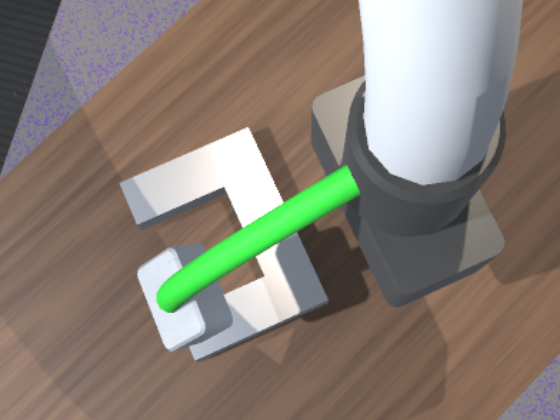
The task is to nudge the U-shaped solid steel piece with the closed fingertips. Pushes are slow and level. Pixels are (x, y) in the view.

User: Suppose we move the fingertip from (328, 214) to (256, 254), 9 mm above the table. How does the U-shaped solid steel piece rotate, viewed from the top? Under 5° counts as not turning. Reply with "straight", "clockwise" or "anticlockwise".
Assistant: clockwise
